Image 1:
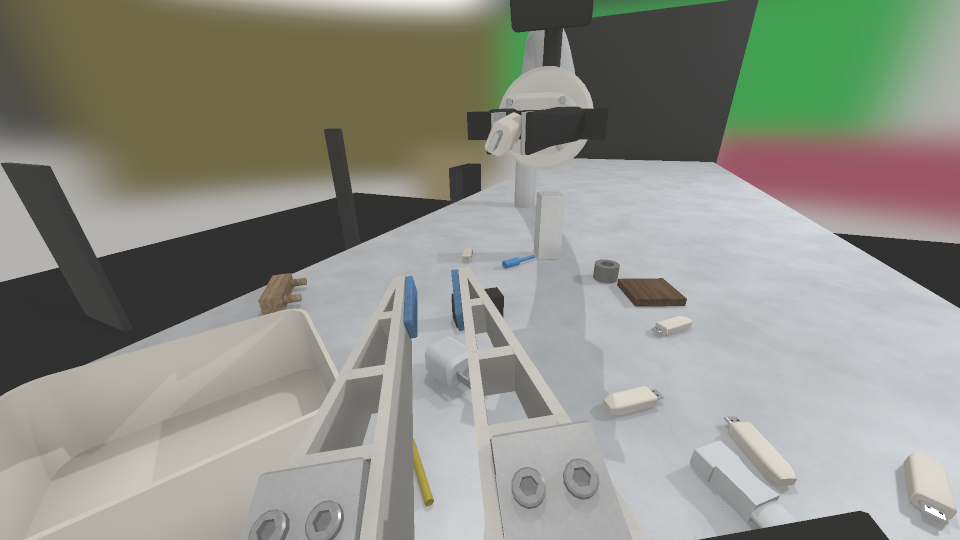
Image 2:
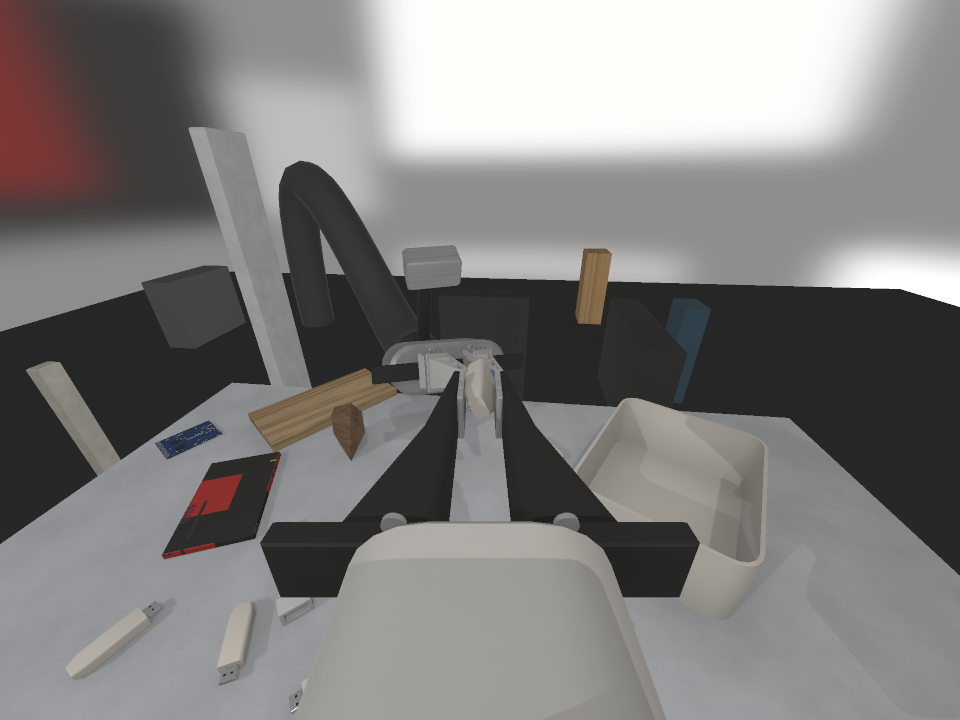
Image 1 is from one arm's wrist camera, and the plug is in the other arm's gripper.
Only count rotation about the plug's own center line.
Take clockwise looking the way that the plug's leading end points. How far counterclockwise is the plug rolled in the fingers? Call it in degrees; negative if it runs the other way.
+26
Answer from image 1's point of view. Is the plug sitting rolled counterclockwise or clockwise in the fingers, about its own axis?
Clockwise
